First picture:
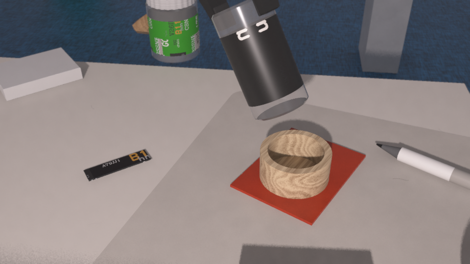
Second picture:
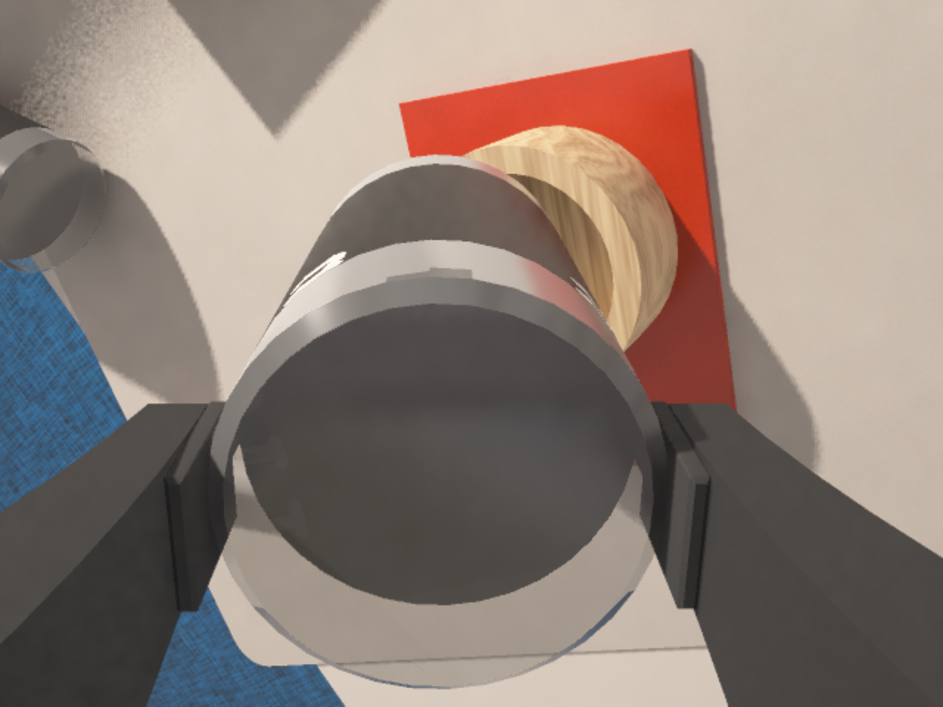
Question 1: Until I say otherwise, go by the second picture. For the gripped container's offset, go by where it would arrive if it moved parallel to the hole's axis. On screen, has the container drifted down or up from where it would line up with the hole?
Up

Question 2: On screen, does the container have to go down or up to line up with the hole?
Down

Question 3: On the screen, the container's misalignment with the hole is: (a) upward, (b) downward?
(a) upward

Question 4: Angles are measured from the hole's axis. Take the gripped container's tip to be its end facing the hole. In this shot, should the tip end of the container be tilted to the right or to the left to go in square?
It should be tilted to the right.

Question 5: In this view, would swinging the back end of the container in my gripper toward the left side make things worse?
No

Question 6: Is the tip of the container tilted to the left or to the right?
The tip is tilted to the left.

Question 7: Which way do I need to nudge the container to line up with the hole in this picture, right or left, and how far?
Left, 6 mm

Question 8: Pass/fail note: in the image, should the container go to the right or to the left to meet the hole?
To the left
